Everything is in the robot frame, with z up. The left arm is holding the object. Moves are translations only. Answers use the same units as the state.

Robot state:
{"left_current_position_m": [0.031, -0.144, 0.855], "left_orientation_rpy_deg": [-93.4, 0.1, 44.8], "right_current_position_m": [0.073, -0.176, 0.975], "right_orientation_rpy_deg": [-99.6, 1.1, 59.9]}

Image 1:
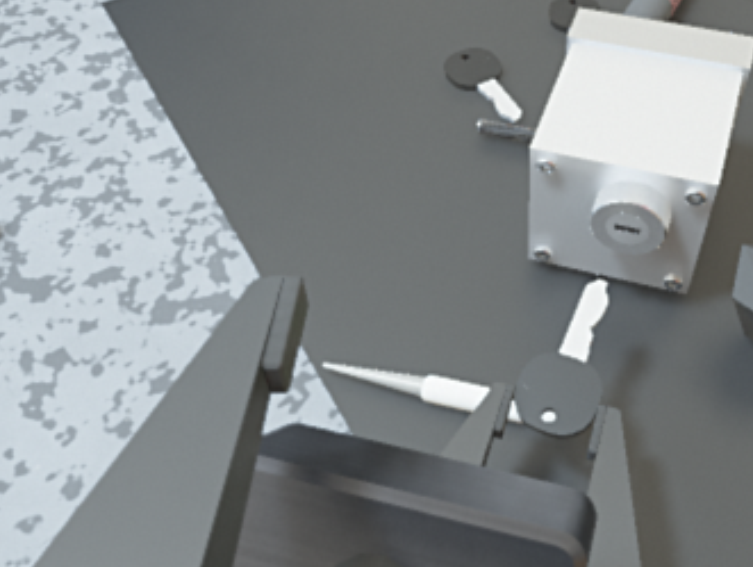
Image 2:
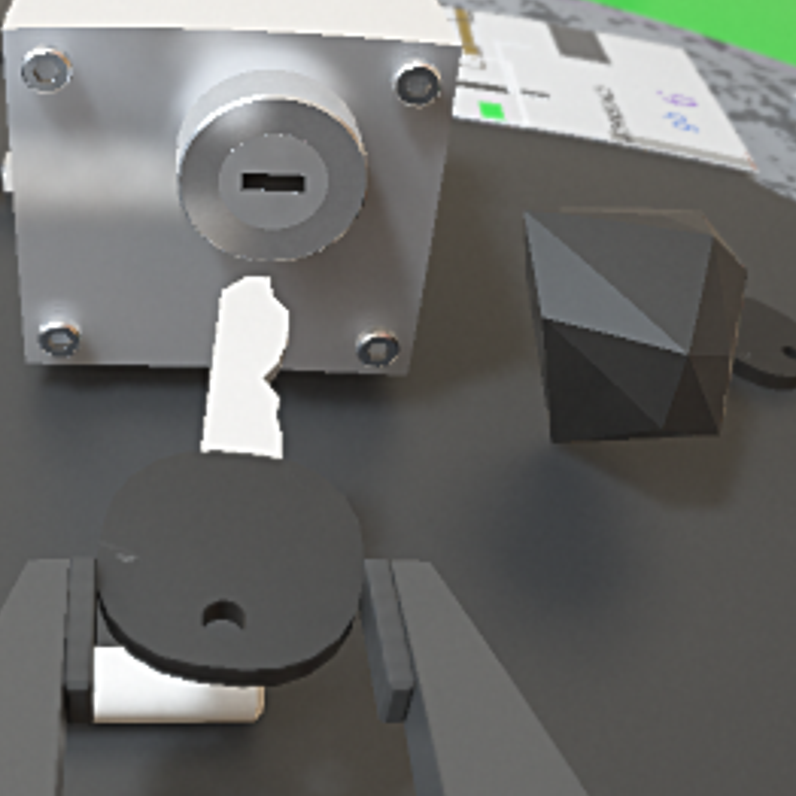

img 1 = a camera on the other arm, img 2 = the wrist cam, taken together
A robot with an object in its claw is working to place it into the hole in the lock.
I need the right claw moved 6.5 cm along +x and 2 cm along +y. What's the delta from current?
[0.065, 0.020, 0.000]
